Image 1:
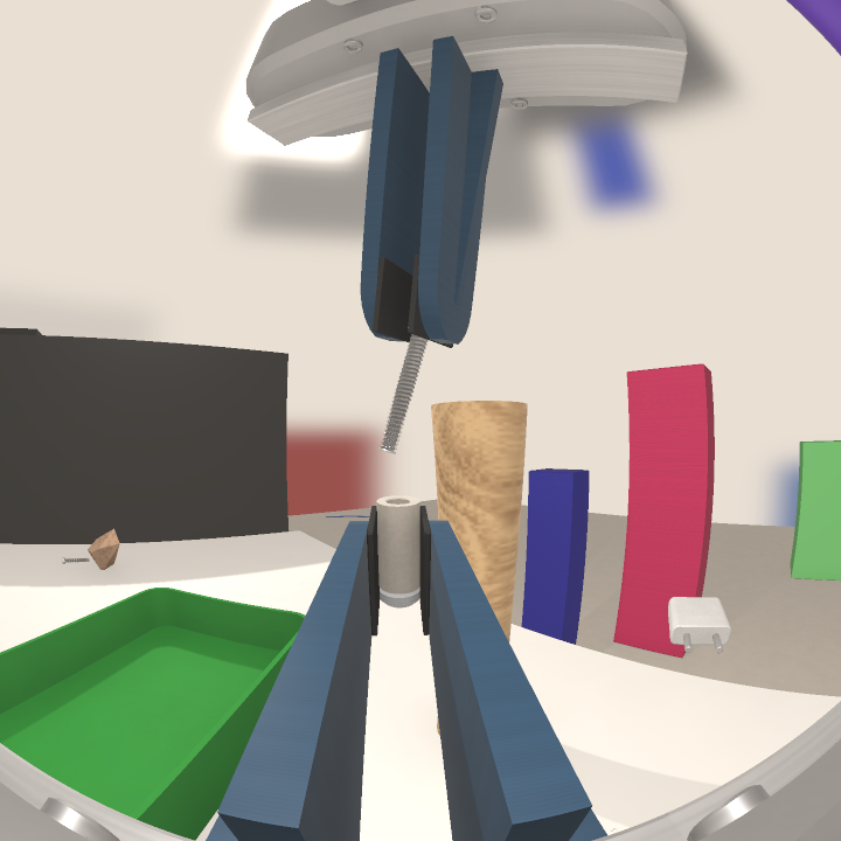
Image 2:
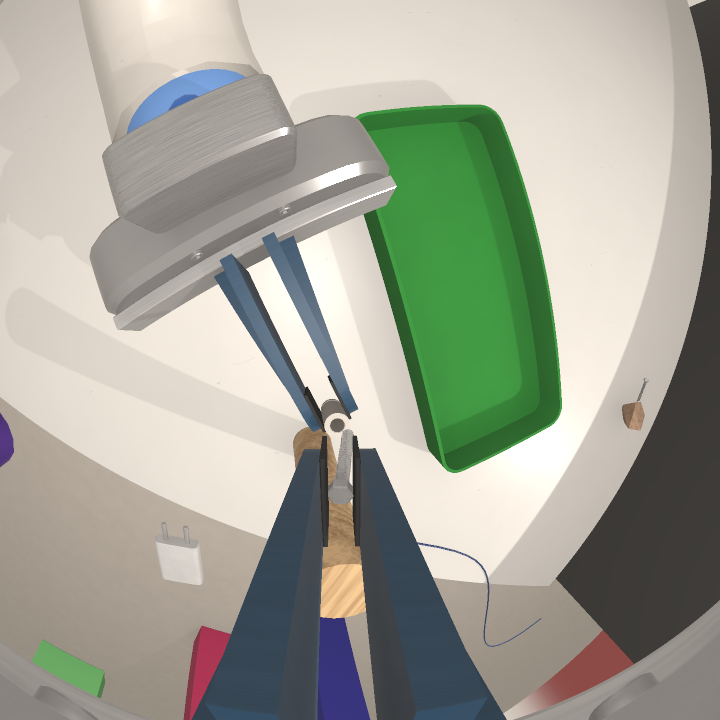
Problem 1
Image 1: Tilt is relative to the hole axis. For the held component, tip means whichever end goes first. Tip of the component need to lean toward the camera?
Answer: No
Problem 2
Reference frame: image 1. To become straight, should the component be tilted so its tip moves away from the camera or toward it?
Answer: It should be tilted so its tip moves away from the camera.
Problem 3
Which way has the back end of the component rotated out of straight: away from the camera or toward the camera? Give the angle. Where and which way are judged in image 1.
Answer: Away from the camera, 7°
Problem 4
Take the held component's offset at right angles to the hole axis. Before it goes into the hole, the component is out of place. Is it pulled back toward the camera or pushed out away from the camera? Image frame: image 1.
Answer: Pushed out
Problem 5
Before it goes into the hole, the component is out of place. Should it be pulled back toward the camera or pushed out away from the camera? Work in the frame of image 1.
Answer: Pulled back
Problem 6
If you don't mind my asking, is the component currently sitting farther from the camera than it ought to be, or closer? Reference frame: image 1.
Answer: farther
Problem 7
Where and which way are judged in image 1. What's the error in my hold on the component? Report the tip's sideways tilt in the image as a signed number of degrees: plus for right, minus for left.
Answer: -16°
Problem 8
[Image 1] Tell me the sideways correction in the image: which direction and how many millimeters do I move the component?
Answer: Right, 2.3 mm
